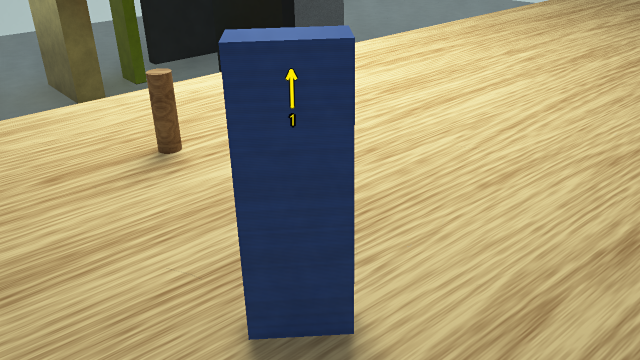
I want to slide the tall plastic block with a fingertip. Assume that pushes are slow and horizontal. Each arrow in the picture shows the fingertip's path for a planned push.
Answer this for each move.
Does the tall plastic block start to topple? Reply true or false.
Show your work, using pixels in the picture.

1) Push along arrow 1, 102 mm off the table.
Center of mass: (294, 194)
Path: (292, 106) to (291, 70)
The push is 102 mm up, and the edge of the base is 10 mm past the center of mass.
Tipping takes table friction over about 0.1, and most tables have more.
Answer: true
